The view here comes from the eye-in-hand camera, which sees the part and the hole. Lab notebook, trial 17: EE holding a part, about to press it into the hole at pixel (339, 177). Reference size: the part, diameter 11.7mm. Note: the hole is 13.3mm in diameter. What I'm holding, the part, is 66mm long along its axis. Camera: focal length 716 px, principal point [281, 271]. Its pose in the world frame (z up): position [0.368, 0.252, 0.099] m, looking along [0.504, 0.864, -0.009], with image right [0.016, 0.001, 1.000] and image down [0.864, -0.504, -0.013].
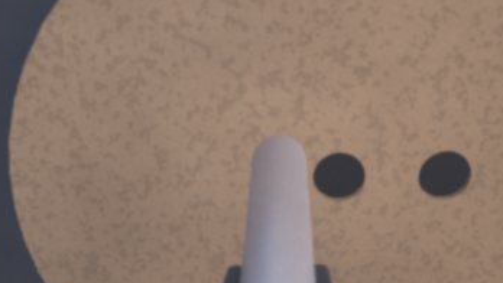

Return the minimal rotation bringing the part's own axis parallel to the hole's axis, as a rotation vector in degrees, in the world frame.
[0, 0, 0]

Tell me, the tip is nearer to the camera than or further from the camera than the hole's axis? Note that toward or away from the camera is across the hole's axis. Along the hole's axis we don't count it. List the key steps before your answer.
Tip at [279, 160], hole at [339, 177]
Gap along the axis ≈ 21.0 mm
Pushed straight in, it lands at [279, 128]
Its miss has a component of 54.2 px nearer to the camera
Scale that way ≈ 3.81 px/mm
Offset = 54.2 / 3.81 = 14.2 mm
So: Nearer

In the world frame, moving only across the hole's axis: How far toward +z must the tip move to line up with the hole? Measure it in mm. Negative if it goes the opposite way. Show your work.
Move to the right ≈ 13.6 mm, along [-0.09, 0.00, 1.00]
Move further from the camera ≈ 14.2 mm, along [1.00, 0.00, 0.09]
z: 13.6 × 1.0 + 14.2 × 0.09 = 14.9 mm
So: 14.9

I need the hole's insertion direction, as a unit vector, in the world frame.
[0.00, 1.00, 0.00]

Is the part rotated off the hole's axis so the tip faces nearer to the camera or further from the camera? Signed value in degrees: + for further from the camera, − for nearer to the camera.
0

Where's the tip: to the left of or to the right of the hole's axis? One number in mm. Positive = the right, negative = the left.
-13.6

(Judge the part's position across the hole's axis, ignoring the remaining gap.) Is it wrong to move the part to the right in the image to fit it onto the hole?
No

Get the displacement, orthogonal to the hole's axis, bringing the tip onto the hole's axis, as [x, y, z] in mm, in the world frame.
[13.0, 0.0, 14.8]
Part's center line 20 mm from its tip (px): [278, 198]
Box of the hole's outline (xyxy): [313, 152, 365, 201]
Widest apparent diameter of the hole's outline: 53 px
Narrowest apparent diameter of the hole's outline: 48 px
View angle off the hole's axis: 23°
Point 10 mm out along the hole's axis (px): [341, 193]
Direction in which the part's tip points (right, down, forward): [0.00, -0.50, 0.86]
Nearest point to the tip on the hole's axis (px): [345, 213]
